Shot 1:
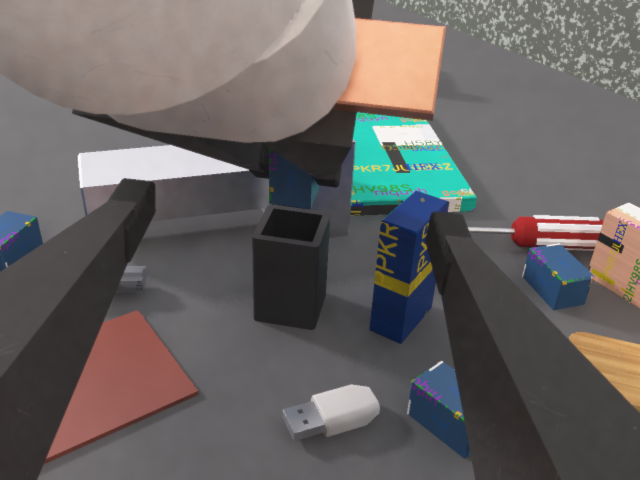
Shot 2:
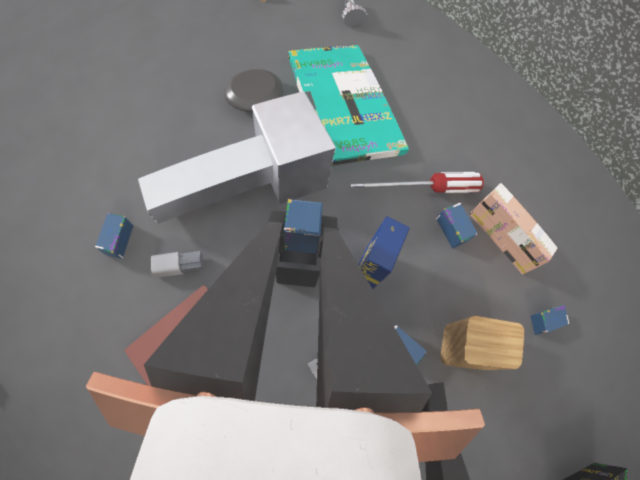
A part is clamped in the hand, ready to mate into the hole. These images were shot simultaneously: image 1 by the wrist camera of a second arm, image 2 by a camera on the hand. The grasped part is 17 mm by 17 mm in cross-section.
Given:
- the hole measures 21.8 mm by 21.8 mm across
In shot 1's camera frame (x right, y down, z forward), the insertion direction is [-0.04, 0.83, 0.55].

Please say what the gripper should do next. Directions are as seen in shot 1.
It's lined up and straight, so guide it straight in.
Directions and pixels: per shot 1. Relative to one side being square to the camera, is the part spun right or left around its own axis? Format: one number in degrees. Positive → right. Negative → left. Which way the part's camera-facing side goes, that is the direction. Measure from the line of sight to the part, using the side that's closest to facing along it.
-12
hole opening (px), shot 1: (292, 224)
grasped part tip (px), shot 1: (294, 197)
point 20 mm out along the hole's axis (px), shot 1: (293, 182)
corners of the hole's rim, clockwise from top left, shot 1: (273, 208), (322, 215), (312, 242), (260, 234)
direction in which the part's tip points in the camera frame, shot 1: [-0.04, 0.83, 0.55]
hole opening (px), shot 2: (299, 245)
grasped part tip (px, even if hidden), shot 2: (301, 237)
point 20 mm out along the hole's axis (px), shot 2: (300, 233)
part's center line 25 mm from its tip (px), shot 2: (303, 219)
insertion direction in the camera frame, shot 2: [-0.08, 0.35, 0.93]
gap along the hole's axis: 12.9 mm
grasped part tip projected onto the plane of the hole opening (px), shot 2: (300, 245)
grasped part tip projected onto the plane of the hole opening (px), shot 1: (293, 224)
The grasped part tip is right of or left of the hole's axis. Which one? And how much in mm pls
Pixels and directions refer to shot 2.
right, 0.6 mm
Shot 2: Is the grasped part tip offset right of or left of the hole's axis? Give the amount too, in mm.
right, 0.6 mm
